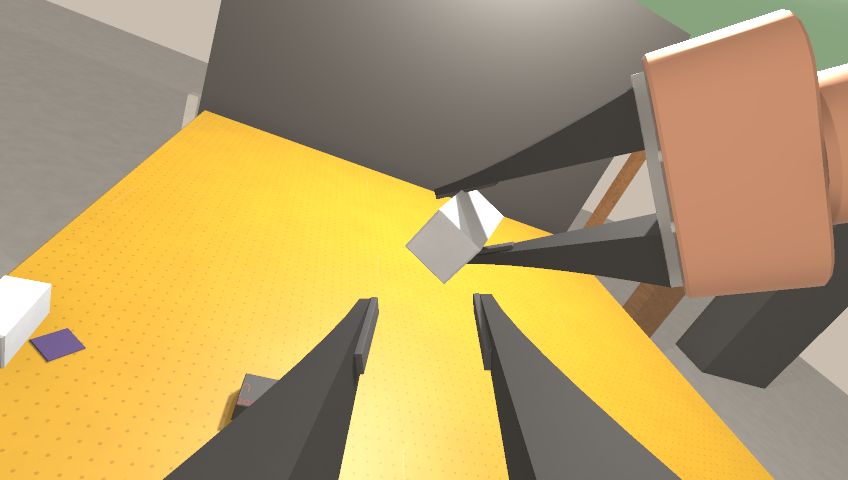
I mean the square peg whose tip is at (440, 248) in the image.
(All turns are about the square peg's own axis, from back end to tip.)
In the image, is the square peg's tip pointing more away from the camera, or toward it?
toward
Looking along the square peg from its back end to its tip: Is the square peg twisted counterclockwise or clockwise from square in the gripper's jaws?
clockwise
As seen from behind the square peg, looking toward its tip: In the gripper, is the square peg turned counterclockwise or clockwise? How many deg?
clockwise, 31°
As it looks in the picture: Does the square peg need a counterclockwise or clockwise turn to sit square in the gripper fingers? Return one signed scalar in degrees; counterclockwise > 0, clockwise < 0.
-31
